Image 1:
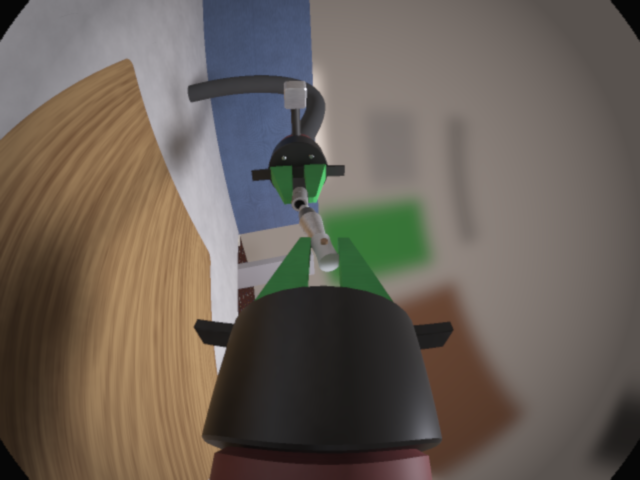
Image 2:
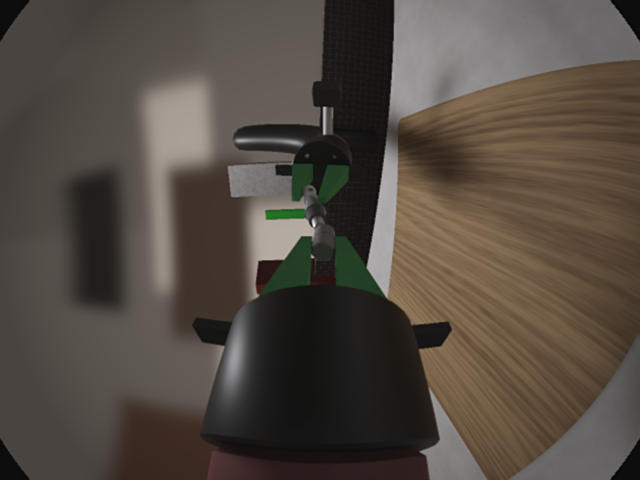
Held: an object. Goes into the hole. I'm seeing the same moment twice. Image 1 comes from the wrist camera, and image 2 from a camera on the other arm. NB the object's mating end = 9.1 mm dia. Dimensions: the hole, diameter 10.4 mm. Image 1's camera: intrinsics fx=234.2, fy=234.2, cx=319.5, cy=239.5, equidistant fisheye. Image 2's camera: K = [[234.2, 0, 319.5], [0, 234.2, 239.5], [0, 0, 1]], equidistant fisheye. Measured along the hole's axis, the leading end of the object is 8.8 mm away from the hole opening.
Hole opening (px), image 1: (299, 204)
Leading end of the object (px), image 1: (304, 209)
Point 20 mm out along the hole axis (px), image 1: (299, 215)
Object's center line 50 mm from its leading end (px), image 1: (319, 240)
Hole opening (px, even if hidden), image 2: (324, 233)
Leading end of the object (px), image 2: (319, 227)
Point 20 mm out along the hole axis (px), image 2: (325, 220)
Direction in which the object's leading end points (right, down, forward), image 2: [0.15, 0.54, -0.83]
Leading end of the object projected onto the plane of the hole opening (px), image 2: (318, 233)
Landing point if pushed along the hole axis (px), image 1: (304, 204)

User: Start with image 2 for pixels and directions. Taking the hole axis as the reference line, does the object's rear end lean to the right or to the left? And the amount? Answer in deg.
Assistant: Left, 12.3°

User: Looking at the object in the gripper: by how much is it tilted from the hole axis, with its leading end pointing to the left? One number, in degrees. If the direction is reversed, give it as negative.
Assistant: -12.3

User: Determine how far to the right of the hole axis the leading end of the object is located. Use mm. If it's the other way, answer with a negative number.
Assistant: -4.1

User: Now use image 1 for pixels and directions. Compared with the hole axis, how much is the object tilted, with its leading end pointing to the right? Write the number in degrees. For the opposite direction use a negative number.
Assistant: -12.2
